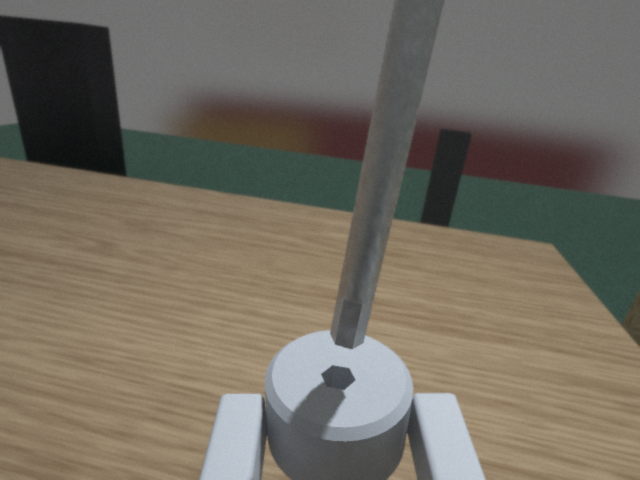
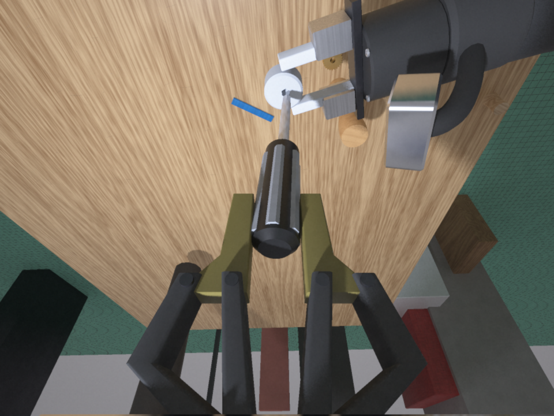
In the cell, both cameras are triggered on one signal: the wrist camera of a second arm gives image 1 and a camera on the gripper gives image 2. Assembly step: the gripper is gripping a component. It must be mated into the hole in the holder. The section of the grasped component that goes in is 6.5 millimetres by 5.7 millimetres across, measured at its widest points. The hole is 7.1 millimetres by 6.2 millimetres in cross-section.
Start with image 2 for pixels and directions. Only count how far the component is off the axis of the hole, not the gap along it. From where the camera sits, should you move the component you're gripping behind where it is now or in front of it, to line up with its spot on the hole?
Behind

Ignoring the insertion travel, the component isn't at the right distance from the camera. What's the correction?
Move it farther from the camera.

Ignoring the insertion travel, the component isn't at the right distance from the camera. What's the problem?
It's too close to the camera.

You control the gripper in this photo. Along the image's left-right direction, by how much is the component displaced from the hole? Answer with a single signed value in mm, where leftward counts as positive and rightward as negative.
-0.7 mm

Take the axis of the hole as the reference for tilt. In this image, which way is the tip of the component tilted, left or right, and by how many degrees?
Right, 3 degrees

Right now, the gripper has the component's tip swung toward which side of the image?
Right

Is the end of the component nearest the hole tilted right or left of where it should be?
right

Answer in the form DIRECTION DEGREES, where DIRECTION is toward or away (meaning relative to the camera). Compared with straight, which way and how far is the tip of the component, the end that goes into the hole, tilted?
away 7

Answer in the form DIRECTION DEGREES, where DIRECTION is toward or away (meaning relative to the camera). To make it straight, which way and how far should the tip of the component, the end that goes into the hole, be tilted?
toward 7

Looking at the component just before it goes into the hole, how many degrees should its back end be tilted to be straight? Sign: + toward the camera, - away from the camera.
-7°
